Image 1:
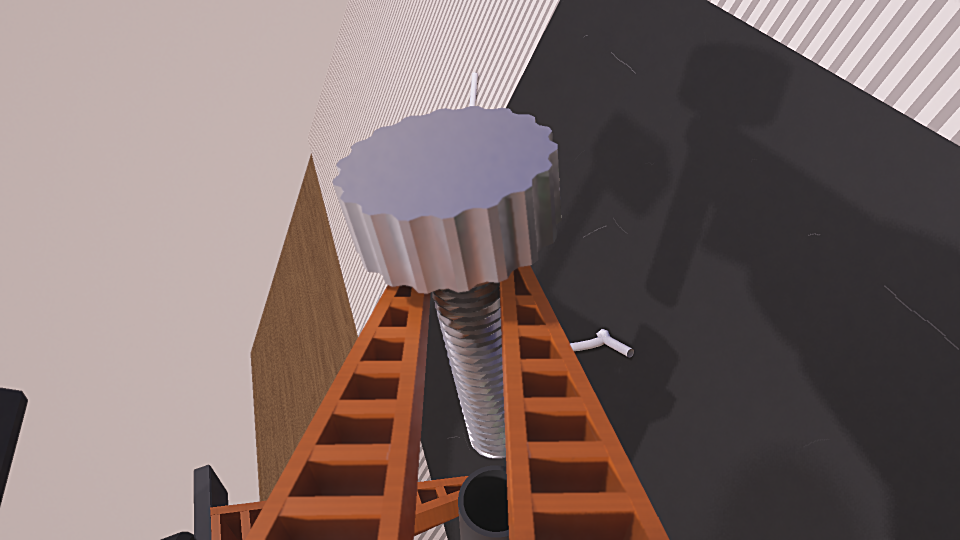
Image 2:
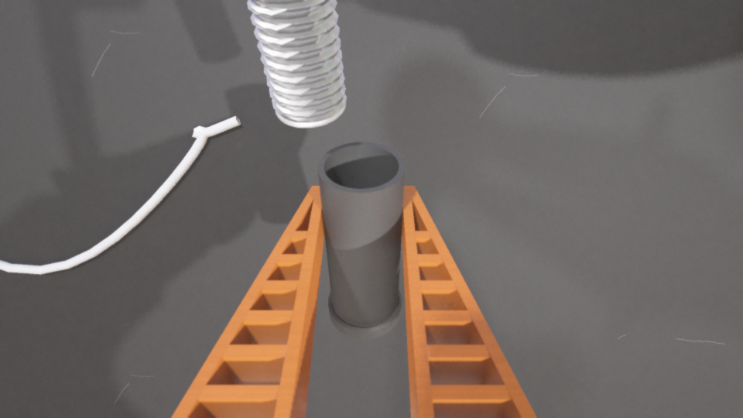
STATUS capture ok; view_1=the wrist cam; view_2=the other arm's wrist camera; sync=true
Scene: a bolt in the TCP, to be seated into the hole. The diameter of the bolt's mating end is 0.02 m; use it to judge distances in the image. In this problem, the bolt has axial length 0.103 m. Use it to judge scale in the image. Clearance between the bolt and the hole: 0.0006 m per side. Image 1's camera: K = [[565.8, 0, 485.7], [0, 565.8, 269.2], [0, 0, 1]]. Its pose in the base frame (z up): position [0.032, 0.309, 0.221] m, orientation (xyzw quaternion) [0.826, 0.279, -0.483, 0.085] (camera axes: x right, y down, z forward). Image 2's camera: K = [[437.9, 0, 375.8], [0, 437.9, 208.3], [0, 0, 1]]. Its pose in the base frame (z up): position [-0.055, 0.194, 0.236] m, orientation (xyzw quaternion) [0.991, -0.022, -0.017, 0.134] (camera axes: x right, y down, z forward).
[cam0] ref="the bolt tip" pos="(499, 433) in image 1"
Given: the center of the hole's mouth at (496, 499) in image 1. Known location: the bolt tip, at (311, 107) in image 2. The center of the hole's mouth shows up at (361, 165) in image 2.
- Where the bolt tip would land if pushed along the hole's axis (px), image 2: (315, 152)
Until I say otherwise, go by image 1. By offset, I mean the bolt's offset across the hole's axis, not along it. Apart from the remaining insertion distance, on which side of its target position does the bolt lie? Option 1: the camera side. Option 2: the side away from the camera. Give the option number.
2
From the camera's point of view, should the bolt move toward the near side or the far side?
Toward the near side.
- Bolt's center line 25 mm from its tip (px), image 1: (489, 385)
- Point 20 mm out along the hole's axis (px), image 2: (359, 100)
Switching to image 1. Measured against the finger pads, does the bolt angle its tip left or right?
Right
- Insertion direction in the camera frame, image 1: [0.00, 0.77, 0.63]
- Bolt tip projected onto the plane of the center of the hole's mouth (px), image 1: (498, 457)
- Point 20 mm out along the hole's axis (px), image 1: (496, 465)
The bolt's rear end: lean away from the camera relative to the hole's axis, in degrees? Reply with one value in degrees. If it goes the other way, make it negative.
-0.7
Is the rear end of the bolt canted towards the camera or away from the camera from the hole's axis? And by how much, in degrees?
0.7 degrees towards
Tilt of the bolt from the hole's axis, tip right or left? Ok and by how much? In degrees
7.2 degrees right
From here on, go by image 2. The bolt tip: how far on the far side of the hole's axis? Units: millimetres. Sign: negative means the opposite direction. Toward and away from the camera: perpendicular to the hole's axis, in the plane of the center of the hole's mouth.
8.2
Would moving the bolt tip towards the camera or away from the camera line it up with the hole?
Towards
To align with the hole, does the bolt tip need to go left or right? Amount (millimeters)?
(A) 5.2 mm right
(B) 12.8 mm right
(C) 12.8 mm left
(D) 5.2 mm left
B
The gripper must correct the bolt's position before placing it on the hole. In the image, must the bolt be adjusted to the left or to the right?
To the right
